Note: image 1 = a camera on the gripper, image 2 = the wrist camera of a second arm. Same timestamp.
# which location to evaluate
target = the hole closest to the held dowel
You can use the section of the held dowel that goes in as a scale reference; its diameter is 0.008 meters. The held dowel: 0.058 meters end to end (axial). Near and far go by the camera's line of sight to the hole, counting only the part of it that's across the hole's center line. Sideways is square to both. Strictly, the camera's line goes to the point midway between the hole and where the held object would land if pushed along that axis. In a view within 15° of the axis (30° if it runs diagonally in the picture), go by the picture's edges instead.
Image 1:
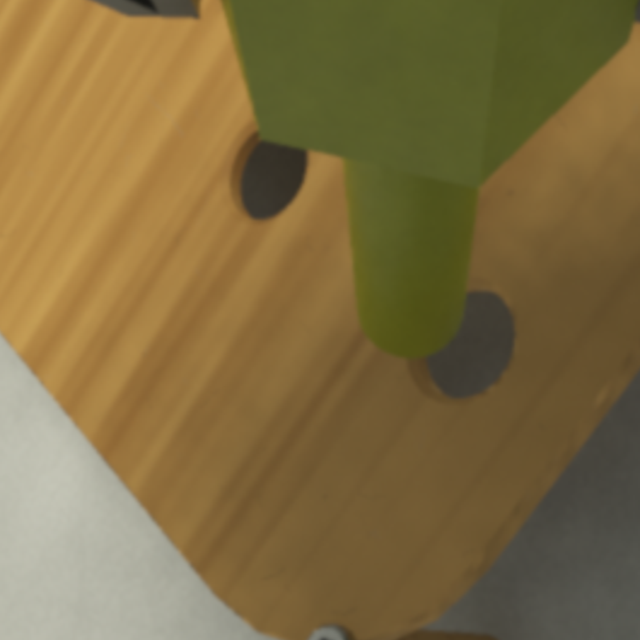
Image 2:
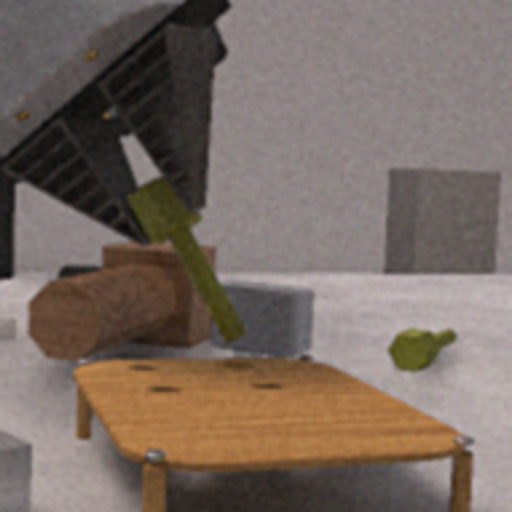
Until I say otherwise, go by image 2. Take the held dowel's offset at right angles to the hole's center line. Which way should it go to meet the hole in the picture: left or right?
Right

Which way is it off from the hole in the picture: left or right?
Left

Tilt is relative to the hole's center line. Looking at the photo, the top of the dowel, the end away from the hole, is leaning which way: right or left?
left

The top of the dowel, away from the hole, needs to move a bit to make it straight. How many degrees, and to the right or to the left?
31° to the right

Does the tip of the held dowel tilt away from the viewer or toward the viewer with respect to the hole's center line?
Toward

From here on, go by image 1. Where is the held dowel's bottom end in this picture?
x=410, y=307

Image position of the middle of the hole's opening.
x=460, y=340

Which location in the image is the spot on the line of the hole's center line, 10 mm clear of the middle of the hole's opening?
x=390, y=310

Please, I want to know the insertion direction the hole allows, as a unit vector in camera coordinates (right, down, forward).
[0.56, 0.16, 0.81]

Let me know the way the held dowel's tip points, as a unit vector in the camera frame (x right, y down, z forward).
[0.01, 0.25, 0.97]

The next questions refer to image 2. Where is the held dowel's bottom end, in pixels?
x=236, y=338

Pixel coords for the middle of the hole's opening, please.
x=239, y=365

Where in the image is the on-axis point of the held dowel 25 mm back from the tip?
x=200, y=271

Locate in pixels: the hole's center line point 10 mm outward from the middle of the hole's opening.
x=240, y=335

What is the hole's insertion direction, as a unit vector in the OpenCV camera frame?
[-0.04, 1.00, 0.08]

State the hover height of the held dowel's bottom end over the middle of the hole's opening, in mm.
8.9 mm

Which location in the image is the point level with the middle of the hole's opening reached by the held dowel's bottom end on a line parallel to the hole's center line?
x=235, y=365

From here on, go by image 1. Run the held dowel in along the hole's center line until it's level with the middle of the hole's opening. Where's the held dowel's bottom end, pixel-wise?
x=471, y=333
